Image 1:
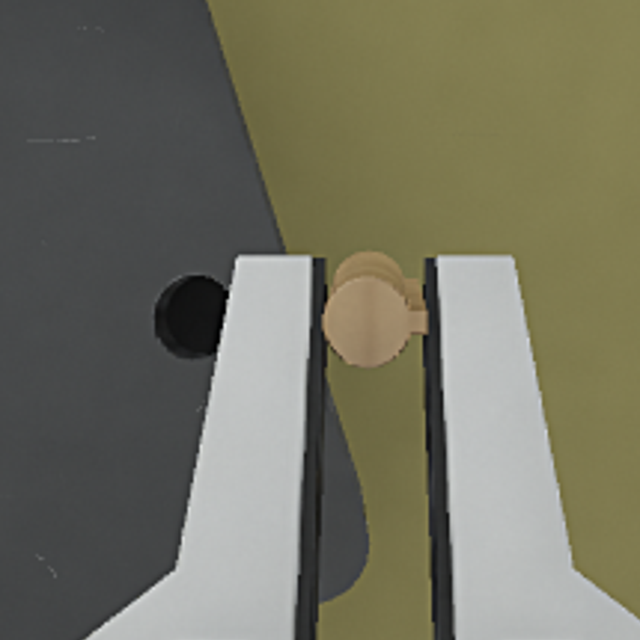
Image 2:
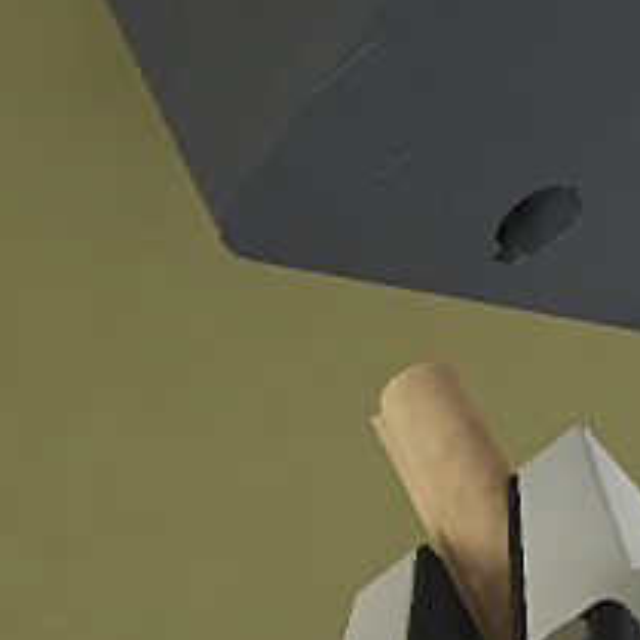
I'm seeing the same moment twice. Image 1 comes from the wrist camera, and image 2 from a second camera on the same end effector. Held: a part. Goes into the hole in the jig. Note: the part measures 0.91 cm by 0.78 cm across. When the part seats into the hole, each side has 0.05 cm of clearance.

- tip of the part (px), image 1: [369, 287]
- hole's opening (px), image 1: [194, 316]
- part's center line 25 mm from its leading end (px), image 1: [367, 316]
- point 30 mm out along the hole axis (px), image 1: [164, 324]
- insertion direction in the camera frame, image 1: [-0.03, 0.22, 0.97]
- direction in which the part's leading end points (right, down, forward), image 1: [0.00, 0.13, 0.99]
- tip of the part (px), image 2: [417, 388]
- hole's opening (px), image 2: [540, 221]
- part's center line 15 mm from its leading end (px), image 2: [483, 509]
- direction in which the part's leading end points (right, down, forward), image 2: [-0.45, -0.70, 0.56]
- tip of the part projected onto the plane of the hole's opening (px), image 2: [398, 351]
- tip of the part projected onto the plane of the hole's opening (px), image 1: [367, 287]

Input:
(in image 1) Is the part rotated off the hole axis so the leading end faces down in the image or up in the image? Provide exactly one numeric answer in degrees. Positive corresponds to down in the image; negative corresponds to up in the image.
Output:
-6

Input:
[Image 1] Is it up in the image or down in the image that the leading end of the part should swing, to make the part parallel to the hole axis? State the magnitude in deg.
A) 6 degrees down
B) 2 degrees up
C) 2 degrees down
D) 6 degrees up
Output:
A

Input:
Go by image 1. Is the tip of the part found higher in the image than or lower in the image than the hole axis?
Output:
higher

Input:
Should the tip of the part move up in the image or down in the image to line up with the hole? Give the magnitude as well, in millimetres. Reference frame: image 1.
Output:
down, 3.1 mm

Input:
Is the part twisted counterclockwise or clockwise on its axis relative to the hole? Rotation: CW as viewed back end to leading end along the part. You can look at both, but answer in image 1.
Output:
clockwise

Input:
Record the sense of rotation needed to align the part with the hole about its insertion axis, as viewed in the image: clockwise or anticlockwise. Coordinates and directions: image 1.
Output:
anticlockwise

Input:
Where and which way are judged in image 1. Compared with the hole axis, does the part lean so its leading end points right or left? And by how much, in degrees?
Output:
right, 2 degrees

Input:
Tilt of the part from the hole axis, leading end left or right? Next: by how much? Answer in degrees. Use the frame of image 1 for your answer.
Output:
right, 2 degrees

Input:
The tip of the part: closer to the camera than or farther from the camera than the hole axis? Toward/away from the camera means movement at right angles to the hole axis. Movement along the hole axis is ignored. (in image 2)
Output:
farther

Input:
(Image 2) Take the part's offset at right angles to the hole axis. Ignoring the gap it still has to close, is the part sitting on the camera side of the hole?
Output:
No
